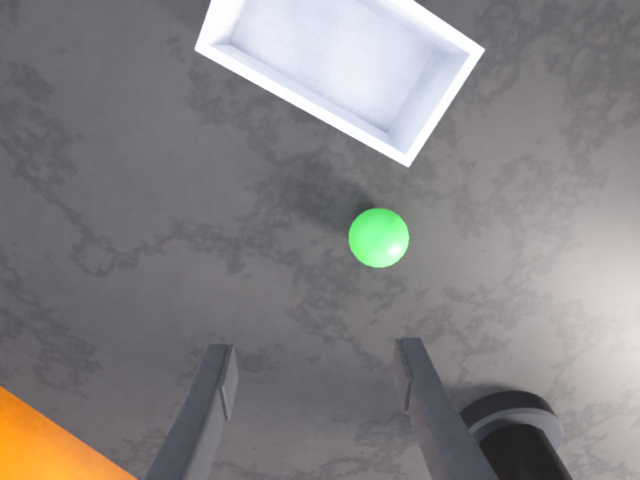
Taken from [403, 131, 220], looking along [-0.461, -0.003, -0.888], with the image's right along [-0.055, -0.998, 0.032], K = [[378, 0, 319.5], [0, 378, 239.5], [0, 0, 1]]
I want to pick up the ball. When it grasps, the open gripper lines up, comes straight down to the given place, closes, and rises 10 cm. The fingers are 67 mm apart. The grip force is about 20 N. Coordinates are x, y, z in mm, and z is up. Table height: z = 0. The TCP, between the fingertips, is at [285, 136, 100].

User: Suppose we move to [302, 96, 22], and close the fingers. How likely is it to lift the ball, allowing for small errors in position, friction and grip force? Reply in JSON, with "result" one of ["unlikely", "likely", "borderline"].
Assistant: {"result": "borderline"}
